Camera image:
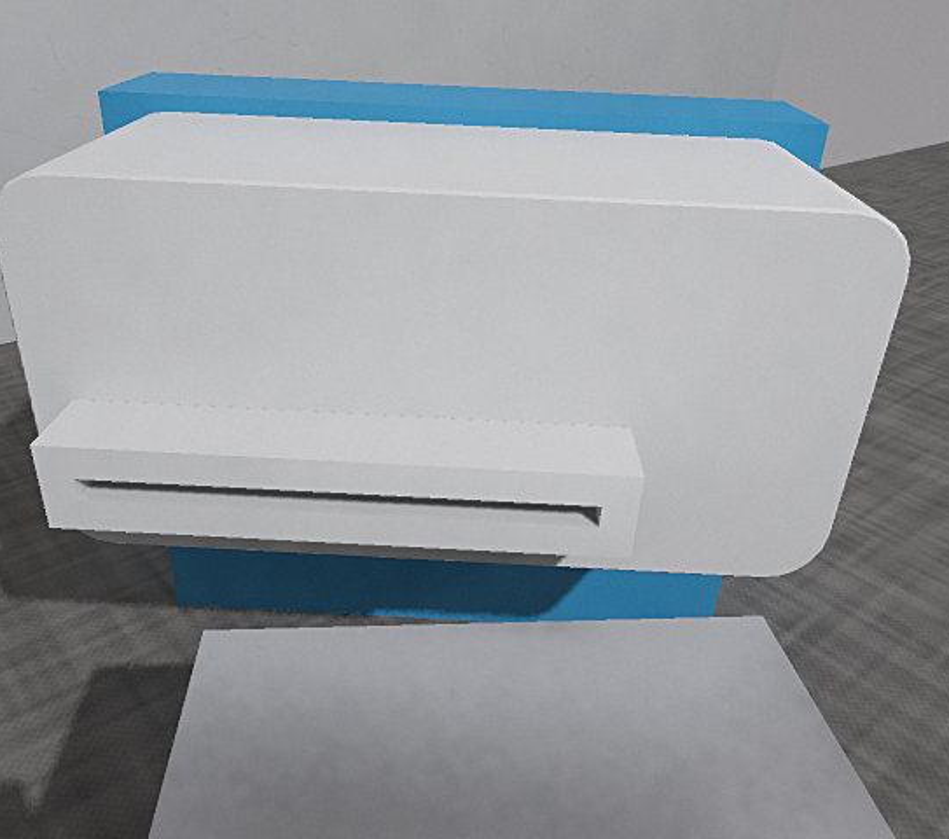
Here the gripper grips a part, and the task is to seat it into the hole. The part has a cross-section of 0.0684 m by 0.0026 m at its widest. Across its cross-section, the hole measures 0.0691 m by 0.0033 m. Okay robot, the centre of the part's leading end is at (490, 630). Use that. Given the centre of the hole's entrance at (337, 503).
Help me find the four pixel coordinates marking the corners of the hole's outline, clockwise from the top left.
(74, 479), (602, 506), (599, 527), (78, 499)
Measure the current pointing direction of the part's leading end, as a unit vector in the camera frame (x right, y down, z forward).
[-0.08, -0.47, 0.88]
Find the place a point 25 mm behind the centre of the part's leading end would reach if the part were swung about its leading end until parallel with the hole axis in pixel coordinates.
(489, 808)
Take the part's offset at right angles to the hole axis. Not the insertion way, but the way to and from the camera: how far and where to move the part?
6.6 mm closer to the camera
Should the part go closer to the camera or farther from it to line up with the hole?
Closer
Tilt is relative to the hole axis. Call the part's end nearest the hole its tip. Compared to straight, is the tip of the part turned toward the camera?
No
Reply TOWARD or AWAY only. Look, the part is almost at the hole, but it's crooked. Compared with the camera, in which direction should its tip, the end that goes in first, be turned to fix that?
TOWARD
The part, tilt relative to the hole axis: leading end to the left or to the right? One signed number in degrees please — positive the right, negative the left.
-7
